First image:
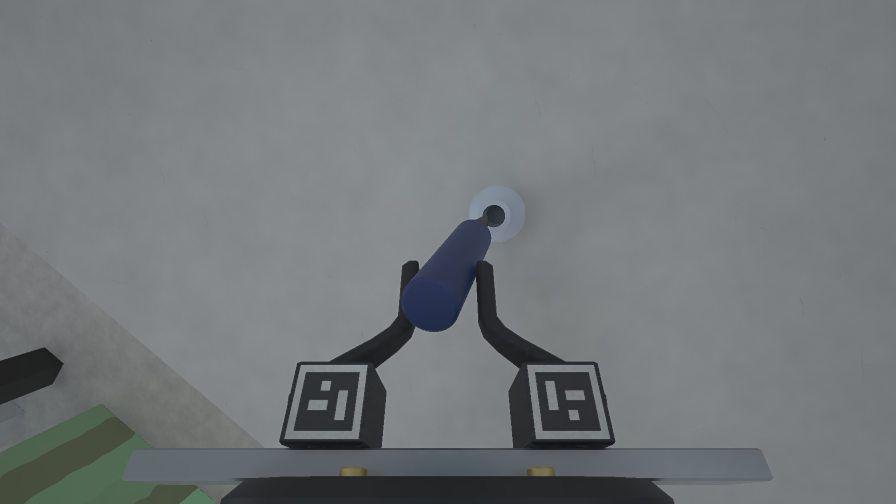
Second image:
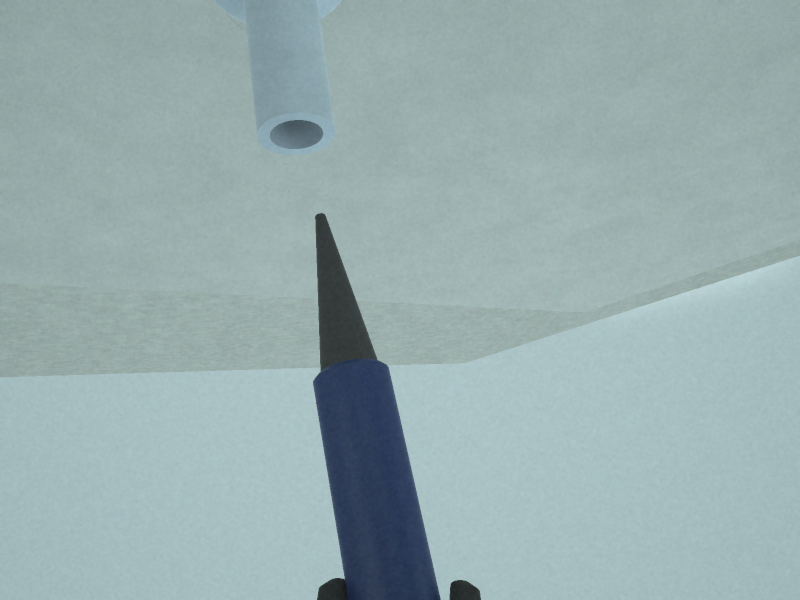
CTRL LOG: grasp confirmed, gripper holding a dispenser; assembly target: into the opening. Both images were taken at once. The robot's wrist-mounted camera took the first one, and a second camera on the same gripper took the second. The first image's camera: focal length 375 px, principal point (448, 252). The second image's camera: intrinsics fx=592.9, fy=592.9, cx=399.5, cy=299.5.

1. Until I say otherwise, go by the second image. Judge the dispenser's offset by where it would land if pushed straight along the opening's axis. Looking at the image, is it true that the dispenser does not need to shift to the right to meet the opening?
Yes

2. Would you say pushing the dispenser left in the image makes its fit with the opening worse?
No

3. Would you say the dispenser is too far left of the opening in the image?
No

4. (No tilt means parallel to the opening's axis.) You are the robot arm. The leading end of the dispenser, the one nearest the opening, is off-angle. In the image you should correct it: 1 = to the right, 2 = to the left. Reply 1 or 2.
1

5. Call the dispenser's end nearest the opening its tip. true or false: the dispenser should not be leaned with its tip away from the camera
true
